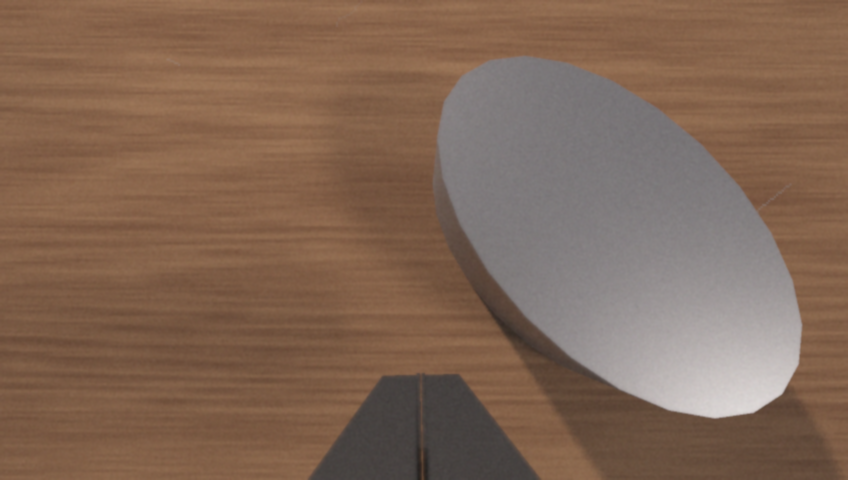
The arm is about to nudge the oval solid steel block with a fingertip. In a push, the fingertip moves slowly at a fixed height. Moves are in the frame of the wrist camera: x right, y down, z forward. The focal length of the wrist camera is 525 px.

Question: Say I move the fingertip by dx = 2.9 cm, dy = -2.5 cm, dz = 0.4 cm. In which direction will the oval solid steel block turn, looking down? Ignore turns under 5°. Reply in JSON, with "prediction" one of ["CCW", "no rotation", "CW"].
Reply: {"prediction": "no rotation"}
